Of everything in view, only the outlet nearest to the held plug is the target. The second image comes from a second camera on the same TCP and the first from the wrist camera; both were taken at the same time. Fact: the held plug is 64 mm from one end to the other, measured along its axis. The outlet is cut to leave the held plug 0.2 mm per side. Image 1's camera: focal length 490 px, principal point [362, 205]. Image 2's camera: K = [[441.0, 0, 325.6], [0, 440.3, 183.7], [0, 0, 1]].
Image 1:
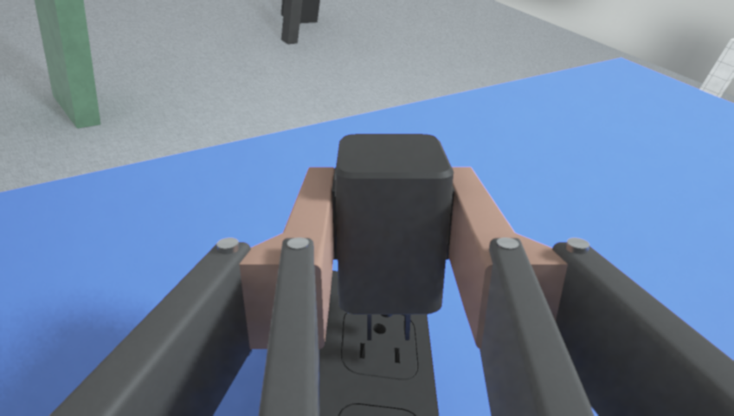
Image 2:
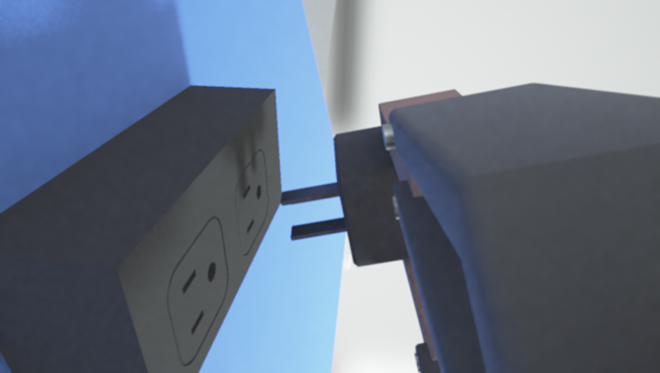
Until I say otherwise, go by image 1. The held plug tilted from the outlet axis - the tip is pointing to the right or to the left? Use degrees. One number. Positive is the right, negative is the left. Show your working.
Tip at [387, 325]
50 mm back along its center line: [390, 194]
If it were straight, that would be at [423, 212]
The difference has a component of 37.6 px to the left
At about 3.36 px/mm, that's 37.6 / 3.36 = 11.2 mm
Its rear end leans asin(11.2 / 50) = 13° that way, so its tip points to the right
=> +13
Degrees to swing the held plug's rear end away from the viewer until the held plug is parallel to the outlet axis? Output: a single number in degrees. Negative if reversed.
-7
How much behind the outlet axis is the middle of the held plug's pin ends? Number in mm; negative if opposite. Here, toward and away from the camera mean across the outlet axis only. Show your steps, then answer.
Image 1: tip at [387, 325], outlet at [379, 341]
Image 2: tip at [287, 207], outlet at [253, 200]
Let g be the gap along the axis, d the offset away from image 1's camera, and s the offset to the right in image 1
s ≈ 0.7 mm
In image 1 it looks 6.1 mm out along the axis: 0.65 g + 0.76 d = 6.1
In image 2 it looks 10.6 mm out along the axis: 0.95 g + 0.28 d + 0.09 s = 10.6
Solving: g = 11.7 mm, d = -2.0 mm
=> -2.0
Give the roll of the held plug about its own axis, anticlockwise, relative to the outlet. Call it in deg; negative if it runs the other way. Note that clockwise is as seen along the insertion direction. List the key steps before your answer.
Across its tip, its midline runs from [366, 325] to [407, 325]
Matched to the outlet, that would run from [366, 325] to [407, 325]
So it's rolled about 0°
=> 0
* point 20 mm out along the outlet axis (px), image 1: [391, 304]
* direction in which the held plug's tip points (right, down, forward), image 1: [0.00, 0.90, 0.44]
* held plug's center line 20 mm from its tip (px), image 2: [349, 196]
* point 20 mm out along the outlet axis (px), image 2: [314, 205]
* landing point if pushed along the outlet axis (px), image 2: [251, 204]
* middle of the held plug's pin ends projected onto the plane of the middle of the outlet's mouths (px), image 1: [380, 346]
